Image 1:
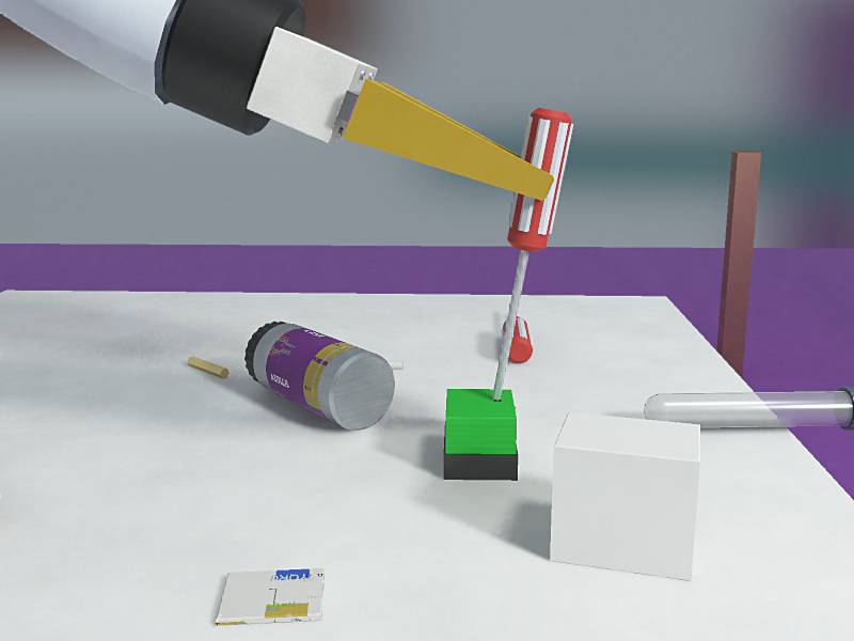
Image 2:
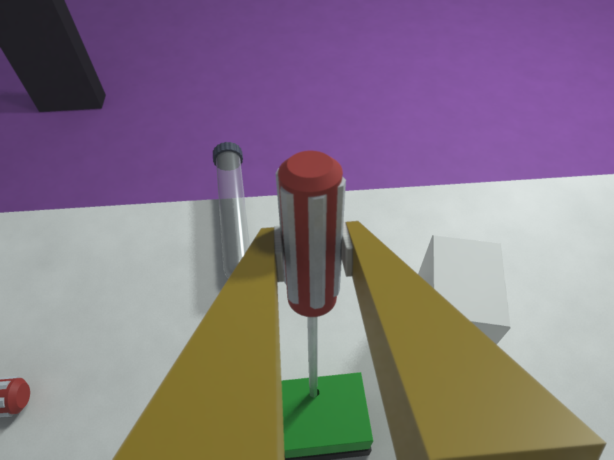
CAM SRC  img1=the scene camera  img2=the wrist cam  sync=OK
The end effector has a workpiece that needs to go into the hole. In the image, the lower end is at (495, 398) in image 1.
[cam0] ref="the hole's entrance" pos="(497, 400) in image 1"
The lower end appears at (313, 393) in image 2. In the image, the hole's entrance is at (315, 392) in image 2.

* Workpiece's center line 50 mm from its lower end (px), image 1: (513, 308)
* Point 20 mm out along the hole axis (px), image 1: (498, 364)
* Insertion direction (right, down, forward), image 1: [0.00, 0.97, 0.24]
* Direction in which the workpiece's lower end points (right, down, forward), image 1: [-0.16, 0.95, 0.25]
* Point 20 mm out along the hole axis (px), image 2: (315, 380)
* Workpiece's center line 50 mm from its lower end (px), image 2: (312, 343)
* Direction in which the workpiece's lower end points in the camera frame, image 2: [0.02, 0.72, 0.69]
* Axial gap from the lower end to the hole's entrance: 0.5 mm
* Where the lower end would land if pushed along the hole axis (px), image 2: (313, 394)
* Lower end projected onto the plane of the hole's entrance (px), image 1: (495, 399)
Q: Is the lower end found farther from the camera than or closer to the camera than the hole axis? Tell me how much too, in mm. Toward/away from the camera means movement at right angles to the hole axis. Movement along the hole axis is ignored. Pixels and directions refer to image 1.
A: Farther, 1.2 mm
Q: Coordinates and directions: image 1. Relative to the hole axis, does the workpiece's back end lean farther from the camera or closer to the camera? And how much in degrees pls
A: 0°
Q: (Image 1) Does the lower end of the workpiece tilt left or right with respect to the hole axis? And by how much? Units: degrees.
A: Left, 10°
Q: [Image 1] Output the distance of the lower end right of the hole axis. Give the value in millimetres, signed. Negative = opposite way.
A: -0.9
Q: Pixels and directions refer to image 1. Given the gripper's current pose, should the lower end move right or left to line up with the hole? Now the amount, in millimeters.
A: Right, 0.9 mm
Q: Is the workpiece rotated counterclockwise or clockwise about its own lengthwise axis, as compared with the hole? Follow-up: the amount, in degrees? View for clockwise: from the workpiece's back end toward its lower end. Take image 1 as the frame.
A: Can't tell exactly from this view: somewhere between 6° clockwise and 22° counterclockwise. A closer look or another angle would help.
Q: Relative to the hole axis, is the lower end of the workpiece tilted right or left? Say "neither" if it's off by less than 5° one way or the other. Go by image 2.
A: neither
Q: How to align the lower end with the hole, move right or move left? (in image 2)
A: Right
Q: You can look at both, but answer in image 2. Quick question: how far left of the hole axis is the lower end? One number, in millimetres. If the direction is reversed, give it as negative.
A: +1.1
